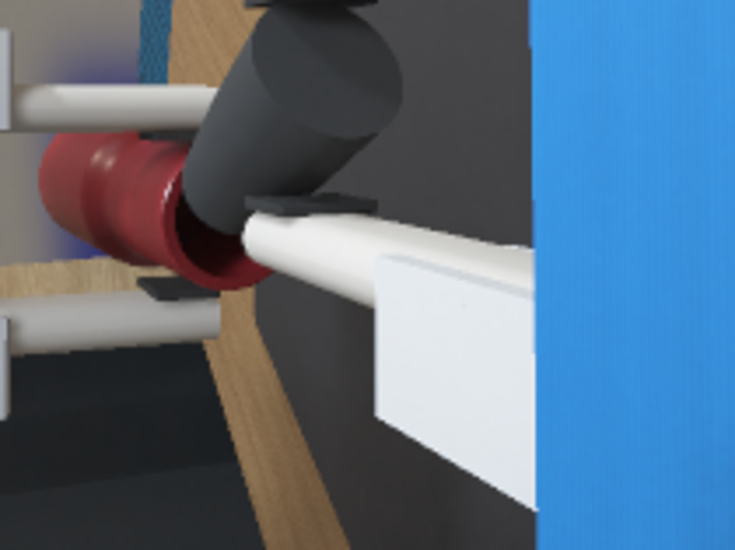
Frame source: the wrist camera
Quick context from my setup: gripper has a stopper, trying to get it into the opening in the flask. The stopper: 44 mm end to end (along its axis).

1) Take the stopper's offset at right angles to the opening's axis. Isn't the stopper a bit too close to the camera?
Yes

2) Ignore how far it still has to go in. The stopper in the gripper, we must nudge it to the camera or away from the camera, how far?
Away from the camera, 8.3 mm.

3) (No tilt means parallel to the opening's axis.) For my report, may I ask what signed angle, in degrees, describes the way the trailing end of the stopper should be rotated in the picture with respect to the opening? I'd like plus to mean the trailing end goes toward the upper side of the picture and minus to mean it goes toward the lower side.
-30.1°

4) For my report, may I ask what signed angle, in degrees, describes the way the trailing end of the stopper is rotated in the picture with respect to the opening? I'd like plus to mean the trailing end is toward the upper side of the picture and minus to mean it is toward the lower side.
+30.1°

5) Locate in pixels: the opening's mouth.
(232, 216)

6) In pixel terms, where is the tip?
(232, 185)

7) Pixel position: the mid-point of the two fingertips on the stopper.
(290, 102)

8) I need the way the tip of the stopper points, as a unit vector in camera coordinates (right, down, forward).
[-0.35, 0.53, 0.77]

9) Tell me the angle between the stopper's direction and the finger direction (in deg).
30.9°

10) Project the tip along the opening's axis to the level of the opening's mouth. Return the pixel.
(204, 179)
